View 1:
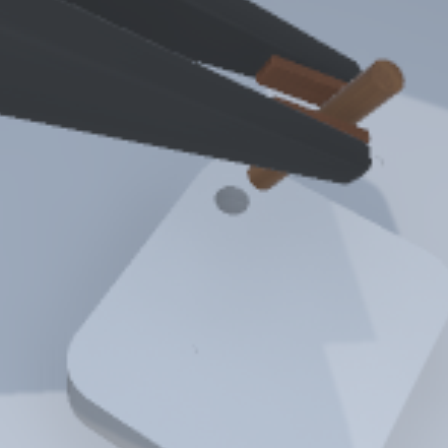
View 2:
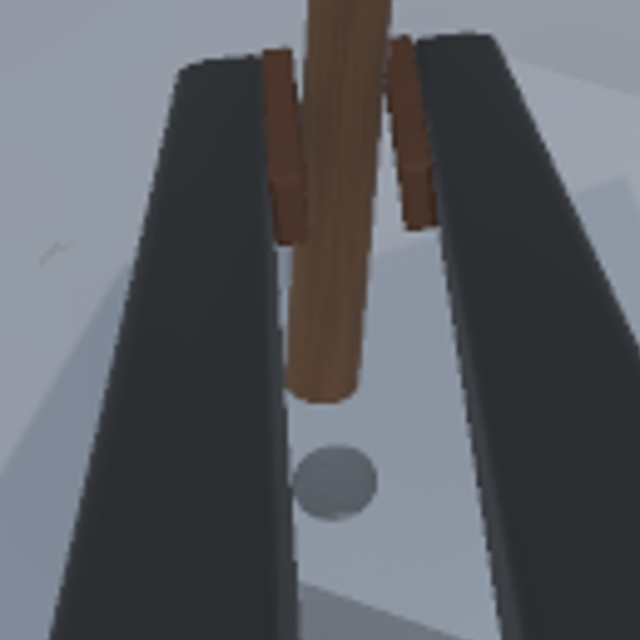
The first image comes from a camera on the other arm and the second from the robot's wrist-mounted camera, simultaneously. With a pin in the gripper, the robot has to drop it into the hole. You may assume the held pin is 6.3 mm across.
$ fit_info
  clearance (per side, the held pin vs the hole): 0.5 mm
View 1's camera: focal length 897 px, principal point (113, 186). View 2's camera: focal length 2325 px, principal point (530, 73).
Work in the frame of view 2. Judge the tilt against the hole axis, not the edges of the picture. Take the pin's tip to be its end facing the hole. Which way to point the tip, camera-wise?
Away from the camera.
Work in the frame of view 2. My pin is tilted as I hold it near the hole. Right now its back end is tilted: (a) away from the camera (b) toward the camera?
a
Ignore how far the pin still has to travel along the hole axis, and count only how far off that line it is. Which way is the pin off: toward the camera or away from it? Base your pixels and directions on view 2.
Away from the camera, 4.6 mm.
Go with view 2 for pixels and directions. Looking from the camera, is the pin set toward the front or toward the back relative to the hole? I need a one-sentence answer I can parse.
It is set toward the back.
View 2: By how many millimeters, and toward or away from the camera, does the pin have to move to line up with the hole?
4.6 mm toward the camera.
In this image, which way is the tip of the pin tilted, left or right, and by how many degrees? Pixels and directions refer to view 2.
Left, 9.6 degrees
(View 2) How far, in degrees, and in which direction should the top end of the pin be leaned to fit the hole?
9.6° to the left
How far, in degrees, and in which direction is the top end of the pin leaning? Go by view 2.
9.6° to the right
